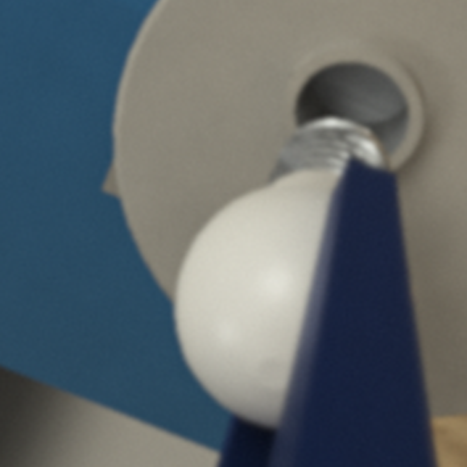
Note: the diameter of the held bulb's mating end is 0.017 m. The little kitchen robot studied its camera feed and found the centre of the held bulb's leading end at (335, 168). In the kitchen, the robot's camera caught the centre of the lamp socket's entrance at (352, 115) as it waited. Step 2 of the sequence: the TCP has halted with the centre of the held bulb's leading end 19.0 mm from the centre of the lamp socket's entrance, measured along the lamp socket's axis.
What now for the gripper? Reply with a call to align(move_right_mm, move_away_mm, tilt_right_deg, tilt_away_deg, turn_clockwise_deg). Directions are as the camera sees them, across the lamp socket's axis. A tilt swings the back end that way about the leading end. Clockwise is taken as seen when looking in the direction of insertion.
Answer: align(0.1, 0.1, 0, 0, 0)
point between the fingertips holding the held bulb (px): (311, 292)
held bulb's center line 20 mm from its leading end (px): (314, 238)
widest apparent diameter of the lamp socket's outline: 116 px
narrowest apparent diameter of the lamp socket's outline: 104 px
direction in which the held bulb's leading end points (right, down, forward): [0.08, -0.32, 0.94]
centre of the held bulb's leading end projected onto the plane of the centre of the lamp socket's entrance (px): (351, 114)
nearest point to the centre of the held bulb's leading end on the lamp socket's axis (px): (336, 169)
